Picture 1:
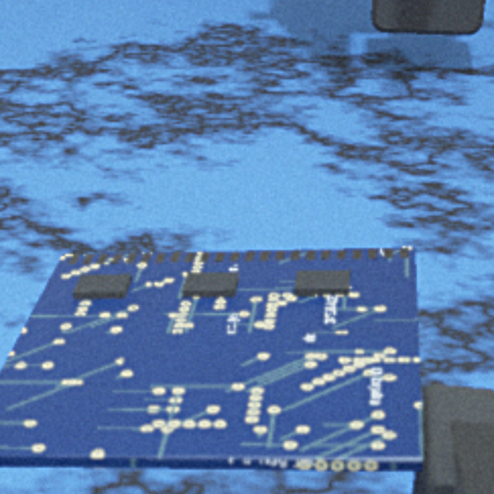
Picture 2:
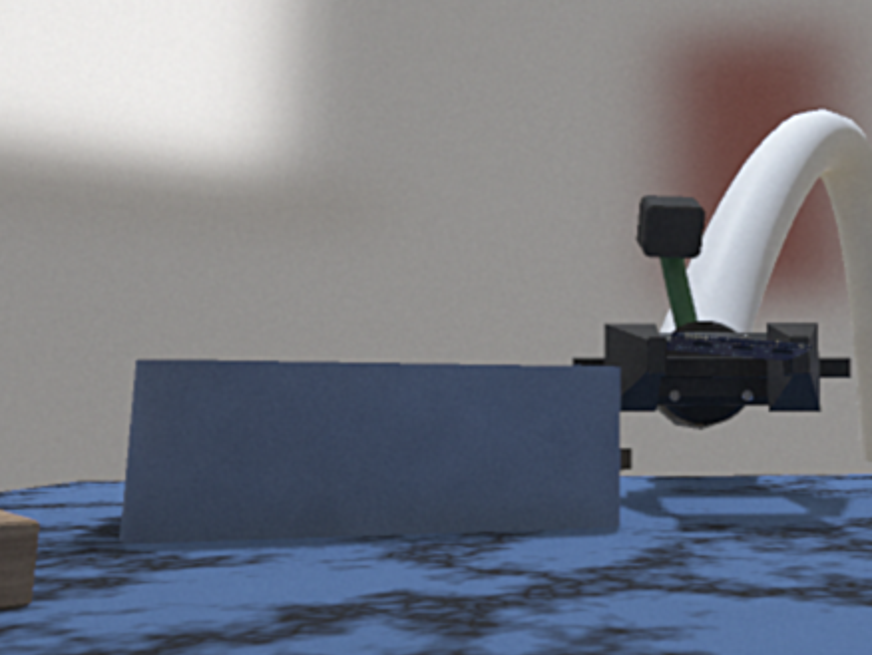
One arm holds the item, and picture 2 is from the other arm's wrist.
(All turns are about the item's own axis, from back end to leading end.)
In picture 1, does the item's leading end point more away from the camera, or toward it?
away
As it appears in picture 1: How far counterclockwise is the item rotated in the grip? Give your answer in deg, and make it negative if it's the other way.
5
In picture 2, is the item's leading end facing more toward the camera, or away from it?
toward
